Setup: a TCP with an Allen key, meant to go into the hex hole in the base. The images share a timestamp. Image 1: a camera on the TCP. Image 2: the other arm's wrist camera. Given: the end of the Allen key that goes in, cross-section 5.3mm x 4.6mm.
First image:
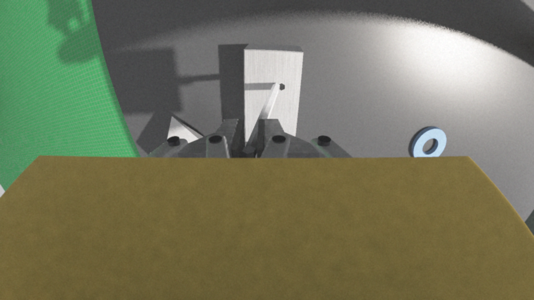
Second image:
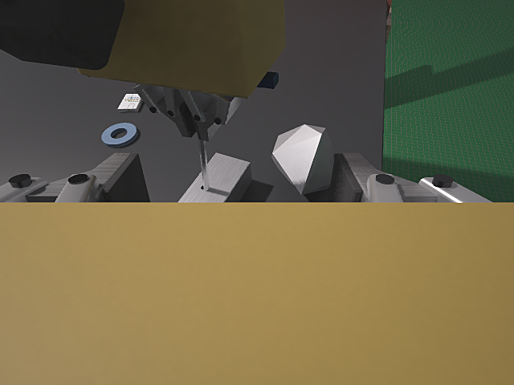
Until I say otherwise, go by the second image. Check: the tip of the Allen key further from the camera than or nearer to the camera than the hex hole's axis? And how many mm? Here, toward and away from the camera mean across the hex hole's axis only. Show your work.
The second image: tip at (206, 188), hex hole at (203, 187)
The first image: tip at (276, 86), hex hole at (281, 86)
Let g be the gap along the axis, d the offset away from the second image's camera, and s the offset to the right in the second image
s ≈ 2.4 mm
In the second image it looks -1.6 mm out along the axis: 0.68 g + 0.74 d = -1.6
In the first image it looks -3.5 mm across the axis (right is positive): 0.64 d - 0.77 s = -3.5
Solving: g = 0.5 mm, d = -2.6 mm
So: nearer, 2.6 mm
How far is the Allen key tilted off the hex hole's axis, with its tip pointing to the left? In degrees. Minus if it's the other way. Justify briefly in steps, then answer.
Tip at (206, 188)
50 mm back along its center line: (202, 148)
If it were straight, that would be at (195, 147)
The difference has a component of 6.7 px to the right
At about 1.28 px/mm, that's 6.7 / 1.28 = 5.2 mm
Its rear end leans asin(5.2 / 50) = 6° that way, so its tip points to the left
So: 6
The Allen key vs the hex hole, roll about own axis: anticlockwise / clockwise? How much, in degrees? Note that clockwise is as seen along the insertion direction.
Unclear from this view: somewhere between 12° clockwise and 20° anticlockwise. A closer look or another angle would help.
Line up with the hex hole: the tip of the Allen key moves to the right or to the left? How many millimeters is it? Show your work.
Tip at (206, 188), hex hole at (203, 187)
Gap along the axis ≈ 0.4 mm
Pushed straight in, it lands at (206, 188)
Its miss has a component of 2.6 px to the right
Scale that way ≈ 1.09 px/mm
Offset = 2.6 / 1.09 = 2.4 mm
So: left, 2.4 mm
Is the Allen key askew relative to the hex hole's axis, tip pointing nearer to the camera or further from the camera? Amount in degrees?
further, 3°
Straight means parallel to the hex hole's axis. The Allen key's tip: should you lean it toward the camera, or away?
toward
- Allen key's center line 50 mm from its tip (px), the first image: (262, 120)
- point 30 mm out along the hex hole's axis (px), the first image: (281, 103)
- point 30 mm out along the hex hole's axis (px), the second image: (197, 164)
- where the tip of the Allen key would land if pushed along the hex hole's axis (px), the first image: (276, 86)
